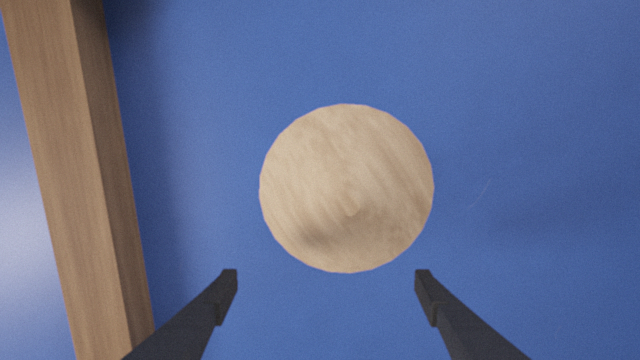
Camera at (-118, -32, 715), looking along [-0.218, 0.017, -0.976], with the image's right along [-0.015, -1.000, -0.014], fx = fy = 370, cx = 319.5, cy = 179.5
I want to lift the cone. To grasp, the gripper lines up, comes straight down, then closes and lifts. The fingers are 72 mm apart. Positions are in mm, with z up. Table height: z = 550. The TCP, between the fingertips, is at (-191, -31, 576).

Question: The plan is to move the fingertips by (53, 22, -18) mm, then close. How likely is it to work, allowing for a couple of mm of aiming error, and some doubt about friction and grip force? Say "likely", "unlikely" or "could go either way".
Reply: unlikely

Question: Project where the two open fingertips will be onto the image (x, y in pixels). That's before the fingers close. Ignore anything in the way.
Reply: (187, 147) and (356, 146)
